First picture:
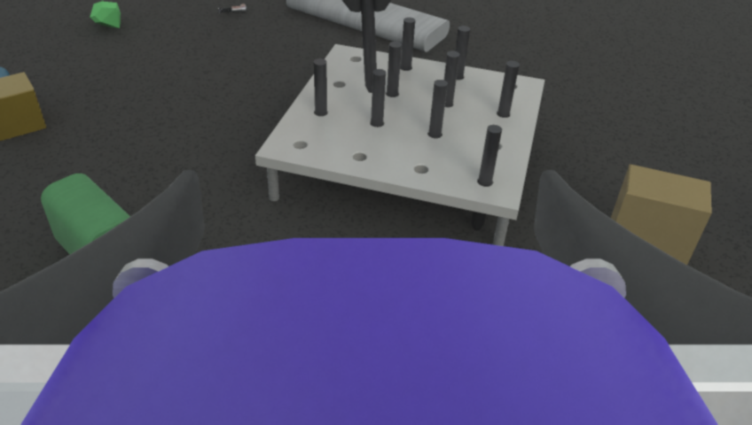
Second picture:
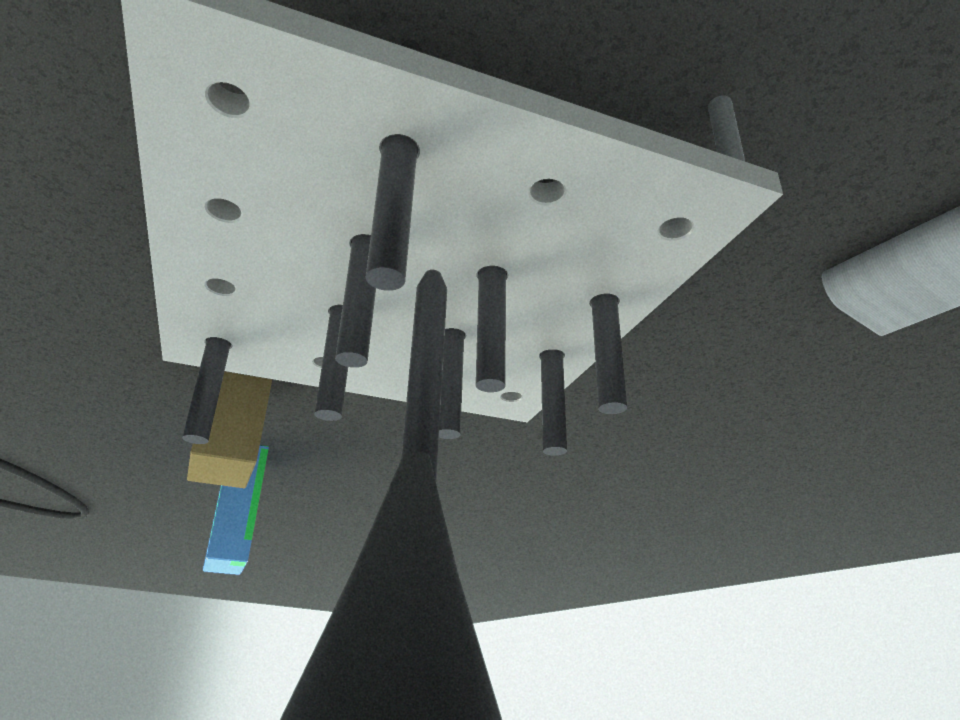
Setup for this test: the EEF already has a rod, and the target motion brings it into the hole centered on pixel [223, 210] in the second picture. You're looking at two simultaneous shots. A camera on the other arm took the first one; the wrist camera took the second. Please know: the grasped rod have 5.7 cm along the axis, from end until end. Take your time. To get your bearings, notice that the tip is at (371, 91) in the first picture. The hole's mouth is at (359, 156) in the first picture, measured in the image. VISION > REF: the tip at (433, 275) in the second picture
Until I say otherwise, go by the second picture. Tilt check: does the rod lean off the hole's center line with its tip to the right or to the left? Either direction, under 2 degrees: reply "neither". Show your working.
Tip at (433, 275)
30 mm back along its center line: (423, 399)
If it were straight, that would be at (424, 404)
The difference has a component of 2.9 px to the left
At about 5.26 px/mm, that's 2.9 / 5.26 = 0.6 mm
Its tail end leans asin(0.6 / 30) = 1° that way, so its tip points to the right
Answer: neither
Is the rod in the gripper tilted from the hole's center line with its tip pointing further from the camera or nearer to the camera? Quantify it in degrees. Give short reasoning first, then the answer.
If it were straight, the rod would be seen about 54° from end-on
It's seen about 50° from end-on
Its tail end leans 54 - 50 = 4° nearer to the camera, so its tip points further from the camera
Answer: further, 4 degrees
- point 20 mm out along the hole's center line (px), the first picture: (360, 120)
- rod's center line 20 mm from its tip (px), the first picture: (369, 55)
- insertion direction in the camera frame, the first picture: [-0.03, 0.76, 0.65]
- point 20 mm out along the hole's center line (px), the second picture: (202, 291)
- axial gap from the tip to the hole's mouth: 9.2 mm
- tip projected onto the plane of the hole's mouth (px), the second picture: (435, 240)
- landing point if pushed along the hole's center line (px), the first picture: (370, 106)
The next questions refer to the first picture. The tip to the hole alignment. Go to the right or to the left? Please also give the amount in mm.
left, 4.6 mm
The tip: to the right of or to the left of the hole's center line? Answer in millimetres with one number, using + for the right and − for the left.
4.6
